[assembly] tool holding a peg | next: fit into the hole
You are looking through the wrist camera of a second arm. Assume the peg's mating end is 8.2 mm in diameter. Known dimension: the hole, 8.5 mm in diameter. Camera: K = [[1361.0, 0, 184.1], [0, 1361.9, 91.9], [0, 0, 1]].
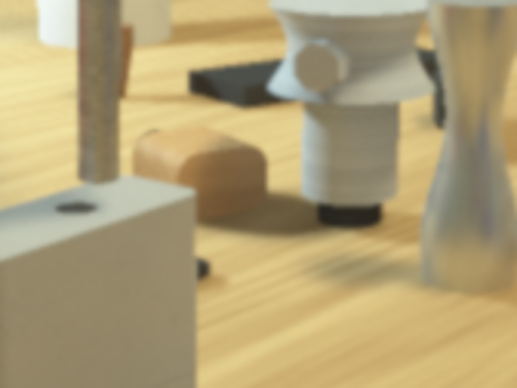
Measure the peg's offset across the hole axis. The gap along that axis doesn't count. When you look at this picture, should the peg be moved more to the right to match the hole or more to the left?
left
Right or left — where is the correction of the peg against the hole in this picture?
Left
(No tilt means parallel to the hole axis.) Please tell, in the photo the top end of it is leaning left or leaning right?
right
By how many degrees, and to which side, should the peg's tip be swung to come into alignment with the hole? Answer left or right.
2 degrees, right
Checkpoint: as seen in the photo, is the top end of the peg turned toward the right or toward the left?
right
